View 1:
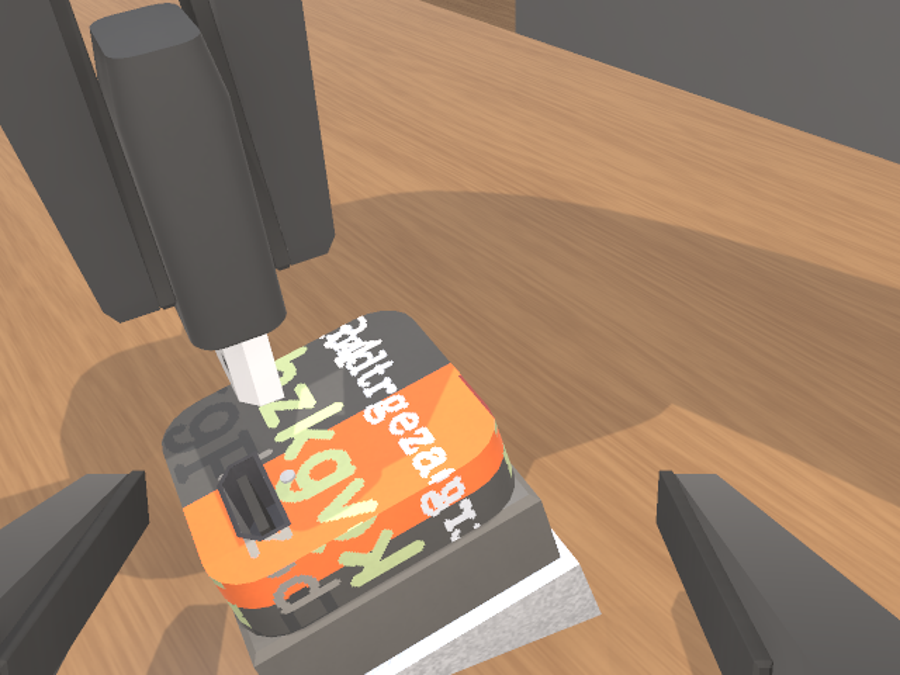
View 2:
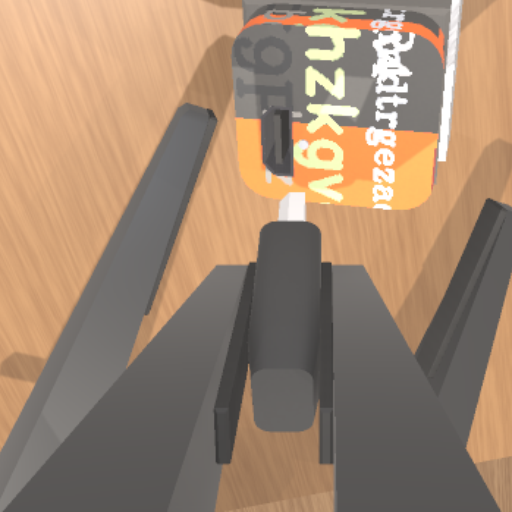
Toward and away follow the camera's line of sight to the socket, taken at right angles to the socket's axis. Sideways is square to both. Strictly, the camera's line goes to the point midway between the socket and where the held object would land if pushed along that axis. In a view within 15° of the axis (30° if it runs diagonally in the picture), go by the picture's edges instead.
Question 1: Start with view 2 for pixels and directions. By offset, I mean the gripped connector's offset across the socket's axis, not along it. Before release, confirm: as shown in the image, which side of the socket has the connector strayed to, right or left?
Right
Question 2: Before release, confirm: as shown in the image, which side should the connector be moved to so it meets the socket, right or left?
Left
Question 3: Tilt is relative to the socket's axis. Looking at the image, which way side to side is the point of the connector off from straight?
Left
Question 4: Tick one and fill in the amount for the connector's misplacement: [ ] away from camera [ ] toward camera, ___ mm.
Away from camera, 2.0 mm
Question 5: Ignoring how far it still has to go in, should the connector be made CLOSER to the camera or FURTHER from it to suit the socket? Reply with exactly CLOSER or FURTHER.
CLOSER
